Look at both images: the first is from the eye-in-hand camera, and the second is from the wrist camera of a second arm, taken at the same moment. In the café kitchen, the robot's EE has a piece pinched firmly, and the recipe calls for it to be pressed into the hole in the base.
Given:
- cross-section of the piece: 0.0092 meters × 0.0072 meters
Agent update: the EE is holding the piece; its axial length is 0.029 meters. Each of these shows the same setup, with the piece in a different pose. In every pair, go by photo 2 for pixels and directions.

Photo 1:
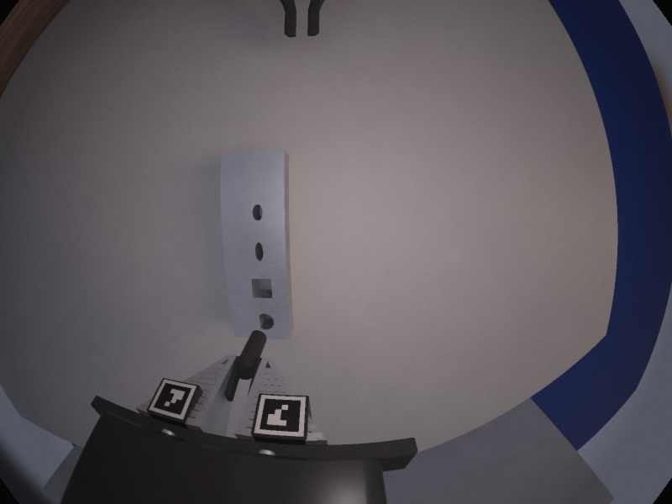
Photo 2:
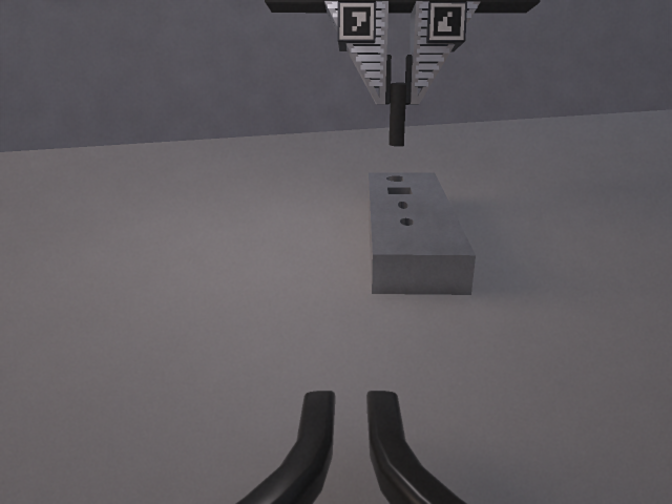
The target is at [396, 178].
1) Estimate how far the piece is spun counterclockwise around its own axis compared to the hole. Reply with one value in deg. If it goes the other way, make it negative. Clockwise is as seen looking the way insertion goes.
0
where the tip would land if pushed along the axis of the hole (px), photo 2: [396, 178]
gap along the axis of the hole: 0.017 m

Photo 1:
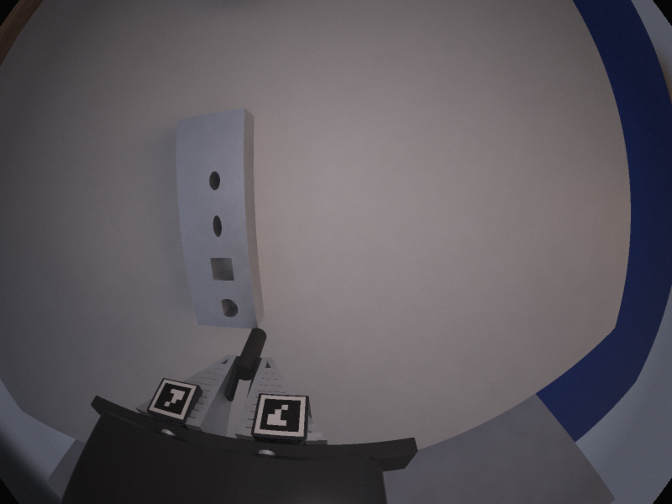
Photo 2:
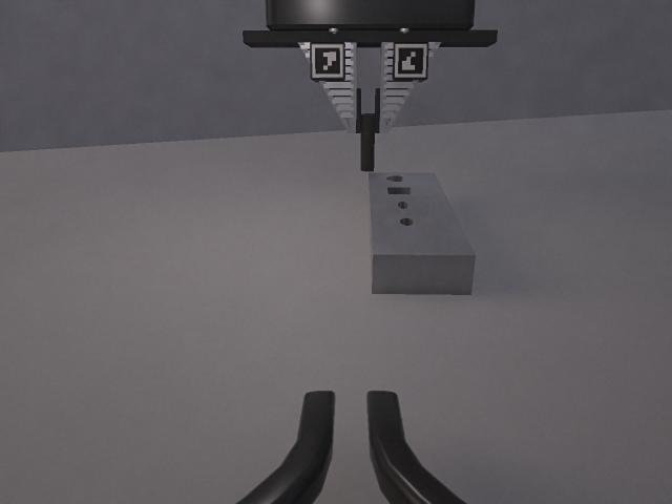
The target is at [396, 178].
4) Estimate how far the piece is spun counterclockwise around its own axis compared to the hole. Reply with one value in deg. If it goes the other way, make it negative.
0
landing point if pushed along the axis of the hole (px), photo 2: [368, 170]
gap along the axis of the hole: 0.001 m
